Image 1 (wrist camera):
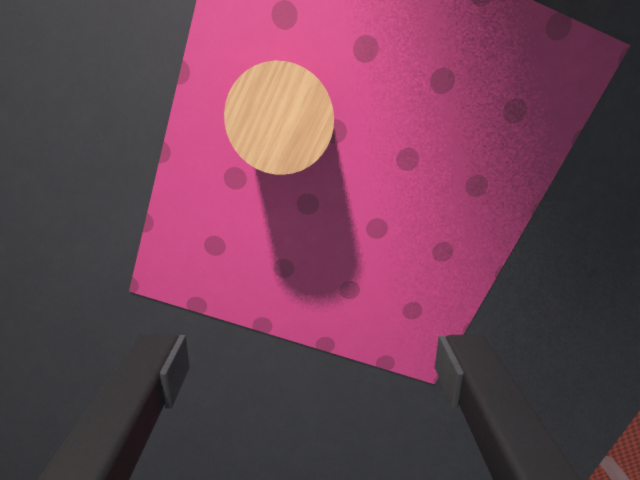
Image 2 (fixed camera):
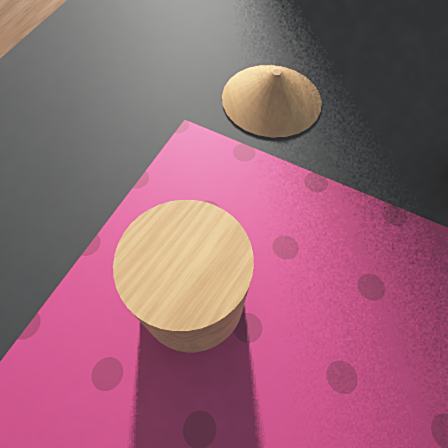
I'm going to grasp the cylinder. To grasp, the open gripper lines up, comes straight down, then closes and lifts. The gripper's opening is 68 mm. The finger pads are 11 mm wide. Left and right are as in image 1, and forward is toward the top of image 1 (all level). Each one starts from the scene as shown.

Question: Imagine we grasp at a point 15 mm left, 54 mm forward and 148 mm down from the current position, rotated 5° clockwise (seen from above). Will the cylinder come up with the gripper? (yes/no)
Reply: yes

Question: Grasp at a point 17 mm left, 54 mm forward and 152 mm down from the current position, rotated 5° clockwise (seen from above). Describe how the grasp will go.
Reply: It's held firmly, and lifts cleanly.

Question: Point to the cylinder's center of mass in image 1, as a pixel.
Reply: [283, 116]
